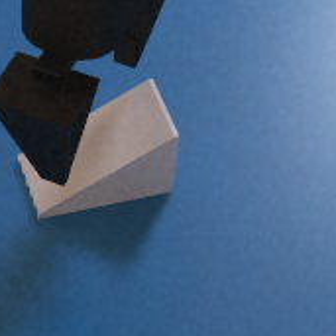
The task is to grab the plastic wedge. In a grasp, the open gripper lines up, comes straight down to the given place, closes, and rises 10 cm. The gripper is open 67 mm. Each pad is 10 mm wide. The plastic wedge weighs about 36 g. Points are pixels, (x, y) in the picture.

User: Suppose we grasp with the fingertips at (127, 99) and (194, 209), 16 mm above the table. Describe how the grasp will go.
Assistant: It's held firmly, and lifts cleanly.
